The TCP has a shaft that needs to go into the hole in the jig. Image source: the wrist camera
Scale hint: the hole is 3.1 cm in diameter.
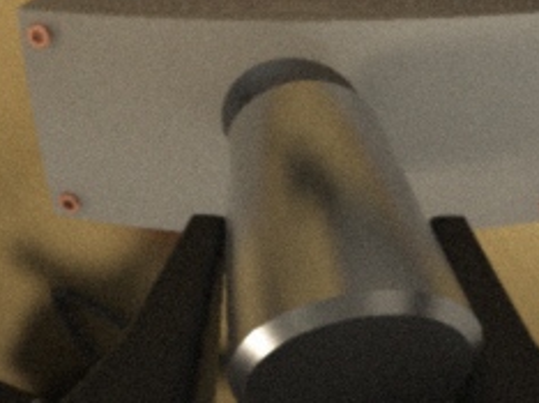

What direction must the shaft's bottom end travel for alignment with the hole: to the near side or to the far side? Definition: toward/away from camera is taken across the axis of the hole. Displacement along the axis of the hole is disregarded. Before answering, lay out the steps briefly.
Tip at (304, 144), hole at (292, 122)
Gap along the axis ≈ 12.1 mm
Pushed straight in, it lands at (306, 116)
Its miss has a component of 7.5 px to the near side
Scale that way ≈ 3.99 px/mm
Offset = 7.5 / 3.99 = 1.9 mm
Answer: far side
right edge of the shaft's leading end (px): (371, 145)
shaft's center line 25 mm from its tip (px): (322, 222)
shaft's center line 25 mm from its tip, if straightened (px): (299, 222)
